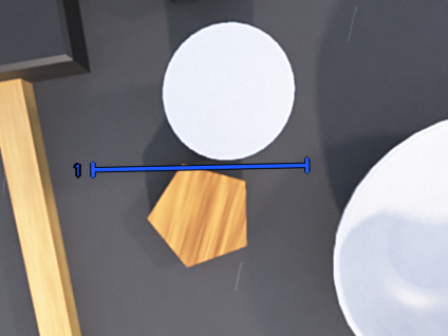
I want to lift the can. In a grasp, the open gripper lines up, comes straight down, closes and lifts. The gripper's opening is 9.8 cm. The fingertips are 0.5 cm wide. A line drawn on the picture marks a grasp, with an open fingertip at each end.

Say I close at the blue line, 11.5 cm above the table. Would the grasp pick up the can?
No
